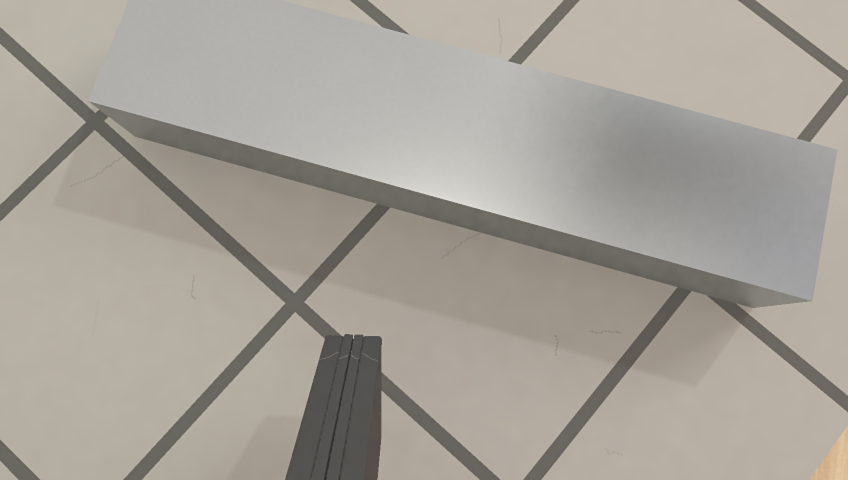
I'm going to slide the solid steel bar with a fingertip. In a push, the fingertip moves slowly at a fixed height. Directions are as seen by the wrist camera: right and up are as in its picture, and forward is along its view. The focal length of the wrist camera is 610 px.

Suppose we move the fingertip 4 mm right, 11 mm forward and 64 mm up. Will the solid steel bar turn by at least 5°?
Yes
